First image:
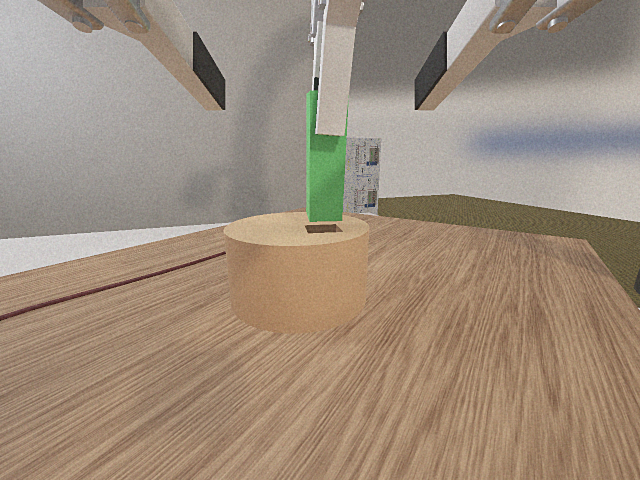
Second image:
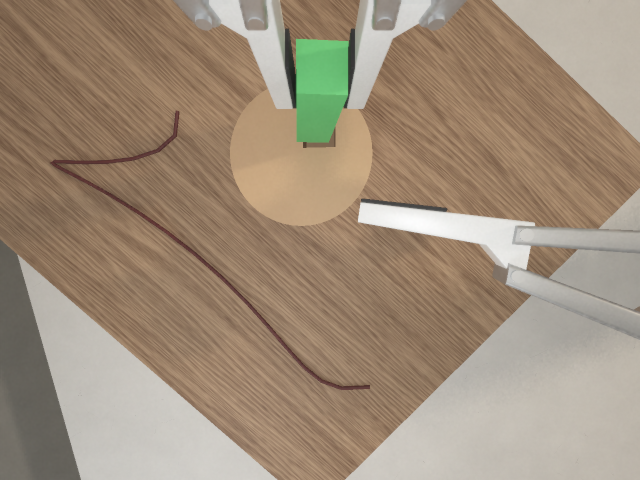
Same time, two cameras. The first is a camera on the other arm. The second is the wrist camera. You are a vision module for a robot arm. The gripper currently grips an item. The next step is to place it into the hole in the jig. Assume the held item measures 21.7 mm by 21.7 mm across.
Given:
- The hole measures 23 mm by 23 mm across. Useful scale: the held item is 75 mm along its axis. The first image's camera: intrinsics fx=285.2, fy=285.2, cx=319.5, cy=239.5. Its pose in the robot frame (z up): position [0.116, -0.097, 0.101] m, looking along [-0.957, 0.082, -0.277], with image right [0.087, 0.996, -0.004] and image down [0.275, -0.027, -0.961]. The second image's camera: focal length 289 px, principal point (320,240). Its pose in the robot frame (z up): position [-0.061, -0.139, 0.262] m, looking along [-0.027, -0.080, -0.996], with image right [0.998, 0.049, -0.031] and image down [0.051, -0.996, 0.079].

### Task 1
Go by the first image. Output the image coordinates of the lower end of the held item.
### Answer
(323,216)
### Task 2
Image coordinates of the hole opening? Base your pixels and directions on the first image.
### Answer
(322,228)
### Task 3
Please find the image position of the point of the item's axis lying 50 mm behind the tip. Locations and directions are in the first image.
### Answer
(325,139)
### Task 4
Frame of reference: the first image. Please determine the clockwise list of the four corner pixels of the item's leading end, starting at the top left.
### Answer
(306,212), (336,211), (342,221), (309,221)
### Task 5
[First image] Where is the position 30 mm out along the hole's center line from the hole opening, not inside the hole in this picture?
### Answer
(322,183)
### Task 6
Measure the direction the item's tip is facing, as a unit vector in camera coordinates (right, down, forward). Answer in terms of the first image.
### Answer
[-0.02, 0.93, 0.38]
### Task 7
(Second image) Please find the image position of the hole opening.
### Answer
(319,130)
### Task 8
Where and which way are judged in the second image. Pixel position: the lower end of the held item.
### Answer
(312,125)
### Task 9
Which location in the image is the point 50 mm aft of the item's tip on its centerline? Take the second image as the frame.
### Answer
(318,93)
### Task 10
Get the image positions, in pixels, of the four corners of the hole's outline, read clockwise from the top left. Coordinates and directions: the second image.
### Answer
(302,114), (335,113), (335,146), (303,147)
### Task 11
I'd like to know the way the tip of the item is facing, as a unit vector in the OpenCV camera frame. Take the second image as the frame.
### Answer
[-0.08, -0.07, 0.99]
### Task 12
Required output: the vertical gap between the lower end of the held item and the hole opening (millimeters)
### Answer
7.4 mm
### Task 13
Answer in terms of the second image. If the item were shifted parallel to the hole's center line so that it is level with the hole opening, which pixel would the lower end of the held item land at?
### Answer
(313,129)
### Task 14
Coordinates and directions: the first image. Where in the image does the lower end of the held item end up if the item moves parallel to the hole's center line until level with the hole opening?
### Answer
(323,227)
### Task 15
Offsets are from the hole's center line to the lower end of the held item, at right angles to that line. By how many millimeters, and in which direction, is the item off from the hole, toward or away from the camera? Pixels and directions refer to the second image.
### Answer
1.6 mm away from the camera
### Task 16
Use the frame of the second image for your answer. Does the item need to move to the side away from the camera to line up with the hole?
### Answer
No
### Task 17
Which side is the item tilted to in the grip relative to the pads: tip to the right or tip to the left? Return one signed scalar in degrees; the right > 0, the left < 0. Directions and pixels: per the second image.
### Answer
-5
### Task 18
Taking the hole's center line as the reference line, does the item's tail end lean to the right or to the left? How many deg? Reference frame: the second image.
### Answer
Right, 6°
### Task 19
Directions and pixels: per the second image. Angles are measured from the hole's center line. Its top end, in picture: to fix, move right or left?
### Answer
left
